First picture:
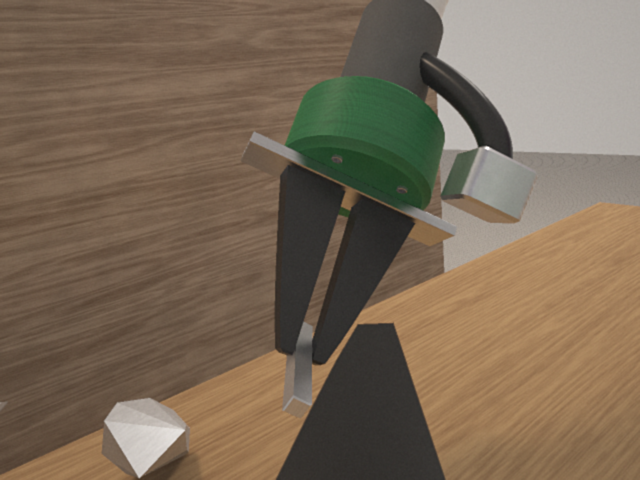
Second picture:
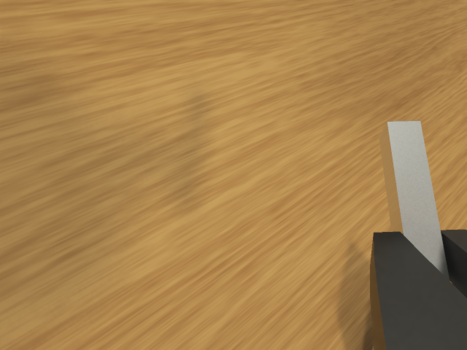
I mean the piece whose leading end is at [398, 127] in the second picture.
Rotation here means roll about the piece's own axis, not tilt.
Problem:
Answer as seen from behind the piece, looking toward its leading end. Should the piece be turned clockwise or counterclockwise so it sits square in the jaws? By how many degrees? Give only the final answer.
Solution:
6 degrees clockwise

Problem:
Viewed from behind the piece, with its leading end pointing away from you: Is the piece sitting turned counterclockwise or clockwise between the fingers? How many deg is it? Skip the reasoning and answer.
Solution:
6 degrees counterclockwise

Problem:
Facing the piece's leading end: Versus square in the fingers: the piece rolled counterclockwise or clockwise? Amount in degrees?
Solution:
6 degrees clockwise

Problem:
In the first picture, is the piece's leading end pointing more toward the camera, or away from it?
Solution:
toward

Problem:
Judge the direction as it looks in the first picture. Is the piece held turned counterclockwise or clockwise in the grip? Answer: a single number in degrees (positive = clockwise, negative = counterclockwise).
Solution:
6

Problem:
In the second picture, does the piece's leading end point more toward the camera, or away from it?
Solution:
away
